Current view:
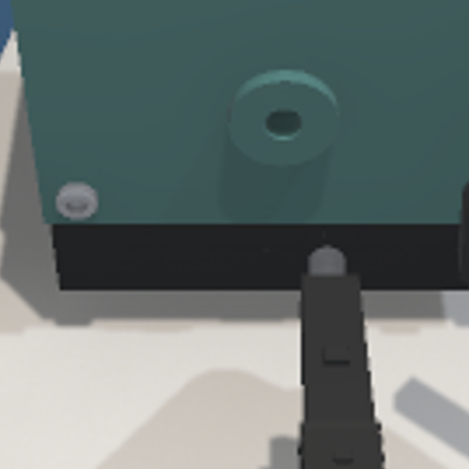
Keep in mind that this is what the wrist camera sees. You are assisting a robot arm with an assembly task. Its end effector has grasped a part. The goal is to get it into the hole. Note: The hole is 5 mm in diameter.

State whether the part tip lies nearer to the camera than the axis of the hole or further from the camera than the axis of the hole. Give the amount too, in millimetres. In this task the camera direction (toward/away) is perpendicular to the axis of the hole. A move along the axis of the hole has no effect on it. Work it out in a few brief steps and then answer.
Tip at (326, 258), hole at (283, 124)
Gap along the axis ≈ 23.3 mm
Pushed straight in, it lands at (318, 135)
Its miss has a component of 13.3 px further from the camera
Scale that way ≈ 5.49 px/mm
Offset = 13.3 / 5.49 = 2.4 mm
=> 2.4 mm further
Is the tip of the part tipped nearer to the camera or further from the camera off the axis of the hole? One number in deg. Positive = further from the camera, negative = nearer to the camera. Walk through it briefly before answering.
If it were straight, the part would be seen about 47° from end-on
It's seen about 47° from end-on
Its tail end leans 47 - 47 = 0°
=> 0
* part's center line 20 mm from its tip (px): (335, 384)
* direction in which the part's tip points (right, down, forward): [0.00, -0.75, 0.66]
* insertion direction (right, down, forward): [0.00, -0.75, 0.66]
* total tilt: 0 deg
